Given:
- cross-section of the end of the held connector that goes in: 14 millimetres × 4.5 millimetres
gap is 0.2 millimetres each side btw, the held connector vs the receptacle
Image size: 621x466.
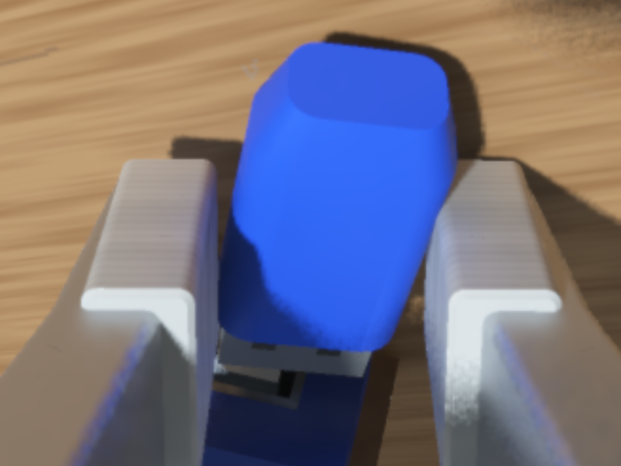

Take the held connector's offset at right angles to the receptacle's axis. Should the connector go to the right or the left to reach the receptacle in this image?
The left
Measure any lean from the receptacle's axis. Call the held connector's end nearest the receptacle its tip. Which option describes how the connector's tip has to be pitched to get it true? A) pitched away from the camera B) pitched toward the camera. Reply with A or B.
A
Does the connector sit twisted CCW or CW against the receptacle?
It sits twisted 12° CCW.
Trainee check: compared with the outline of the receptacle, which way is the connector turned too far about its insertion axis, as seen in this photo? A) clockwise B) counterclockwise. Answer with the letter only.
B
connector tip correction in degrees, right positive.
6
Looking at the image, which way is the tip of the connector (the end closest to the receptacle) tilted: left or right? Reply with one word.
left
